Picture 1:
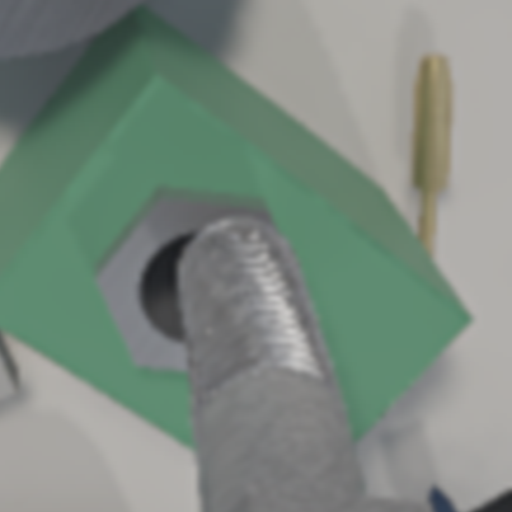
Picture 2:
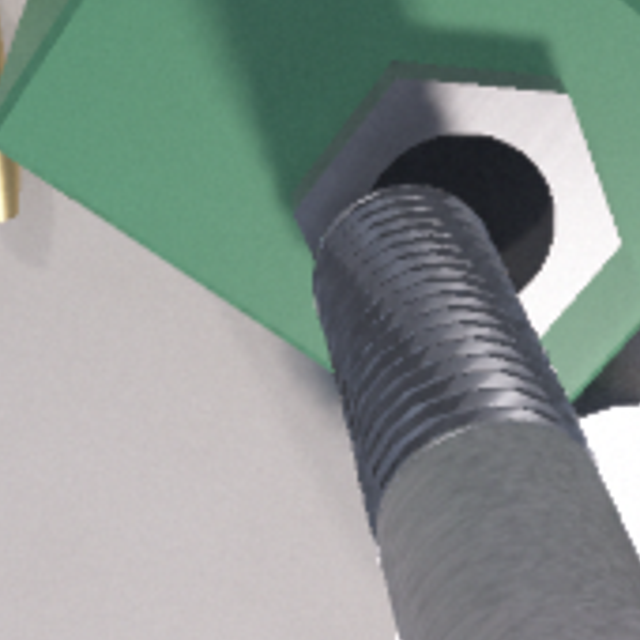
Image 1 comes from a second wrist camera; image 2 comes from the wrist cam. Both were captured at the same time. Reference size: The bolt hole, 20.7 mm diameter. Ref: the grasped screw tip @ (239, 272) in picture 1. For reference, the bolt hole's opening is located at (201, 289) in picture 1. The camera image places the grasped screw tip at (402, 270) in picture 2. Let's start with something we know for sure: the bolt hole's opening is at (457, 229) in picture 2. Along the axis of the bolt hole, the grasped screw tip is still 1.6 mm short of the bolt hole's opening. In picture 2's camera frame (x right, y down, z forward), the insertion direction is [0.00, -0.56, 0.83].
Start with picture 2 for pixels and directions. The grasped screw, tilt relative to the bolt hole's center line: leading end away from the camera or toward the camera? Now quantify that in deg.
1.7° toward
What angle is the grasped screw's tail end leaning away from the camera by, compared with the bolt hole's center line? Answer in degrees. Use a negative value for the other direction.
1.7
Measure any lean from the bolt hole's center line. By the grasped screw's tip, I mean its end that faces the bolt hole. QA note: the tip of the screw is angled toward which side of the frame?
Left
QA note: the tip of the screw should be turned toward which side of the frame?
Right
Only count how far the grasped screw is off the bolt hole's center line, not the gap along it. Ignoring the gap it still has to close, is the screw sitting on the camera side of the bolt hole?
No
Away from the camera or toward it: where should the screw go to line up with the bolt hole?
Toward it
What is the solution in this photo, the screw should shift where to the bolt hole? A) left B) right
B
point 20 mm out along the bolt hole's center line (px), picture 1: (216, 345)
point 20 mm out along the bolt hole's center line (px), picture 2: (479, 306)
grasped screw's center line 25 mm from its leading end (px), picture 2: (440, 376)
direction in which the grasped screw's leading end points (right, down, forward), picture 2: [-0.06, -0.57, 0.82]
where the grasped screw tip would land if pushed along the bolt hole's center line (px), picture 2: (401, 264)
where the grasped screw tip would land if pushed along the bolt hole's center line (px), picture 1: (237, 268)
